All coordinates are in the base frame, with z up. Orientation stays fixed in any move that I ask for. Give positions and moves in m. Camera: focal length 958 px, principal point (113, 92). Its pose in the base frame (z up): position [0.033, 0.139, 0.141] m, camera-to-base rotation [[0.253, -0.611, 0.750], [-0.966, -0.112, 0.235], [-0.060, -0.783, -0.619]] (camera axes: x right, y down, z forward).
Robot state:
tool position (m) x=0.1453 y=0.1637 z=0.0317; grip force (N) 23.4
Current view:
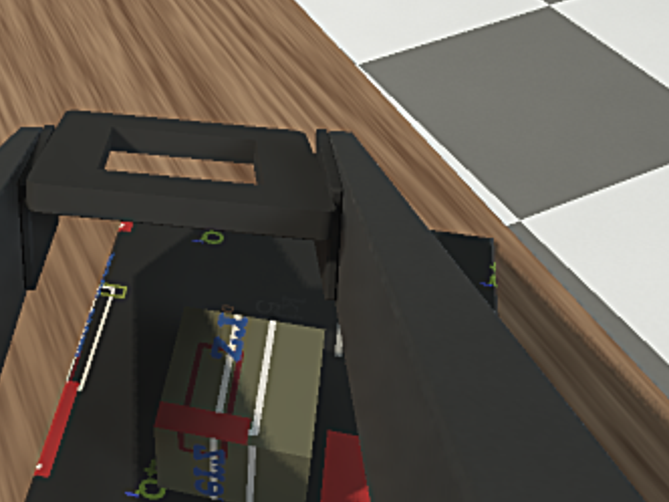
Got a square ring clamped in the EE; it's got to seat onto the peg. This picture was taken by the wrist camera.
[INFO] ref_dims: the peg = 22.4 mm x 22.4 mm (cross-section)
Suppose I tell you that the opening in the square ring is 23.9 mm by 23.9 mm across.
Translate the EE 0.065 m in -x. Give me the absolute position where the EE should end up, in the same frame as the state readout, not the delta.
x=0.0803 y=0.1637 z=0.0317
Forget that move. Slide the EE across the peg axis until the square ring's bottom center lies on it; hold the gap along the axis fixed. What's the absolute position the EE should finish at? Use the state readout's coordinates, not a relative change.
x=0.1266 y=0.1506 z=0.0317
